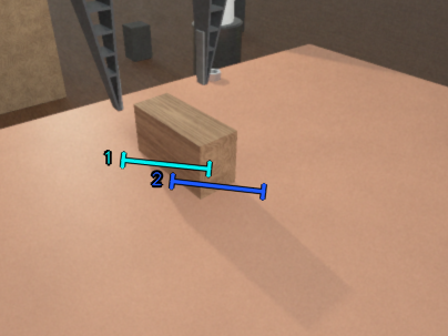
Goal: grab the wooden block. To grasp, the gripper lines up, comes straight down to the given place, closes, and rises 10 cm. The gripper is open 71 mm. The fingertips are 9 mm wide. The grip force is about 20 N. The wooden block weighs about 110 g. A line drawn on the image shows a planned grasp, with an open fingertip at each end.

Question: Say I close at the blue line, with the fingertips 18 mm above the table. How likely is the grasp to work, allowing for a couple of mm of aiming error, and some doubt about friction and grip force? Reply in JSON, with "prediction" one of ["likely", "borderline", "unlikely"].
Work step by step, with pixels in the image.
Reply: Open fingertips: [172, 181] and [263, 191]
Way in: clear.
The fingers overlap it by 33 mm from their tips.
They only catch its edge, so the first finger pushes it aside.
Answer: {"prediction": "unlikely"}
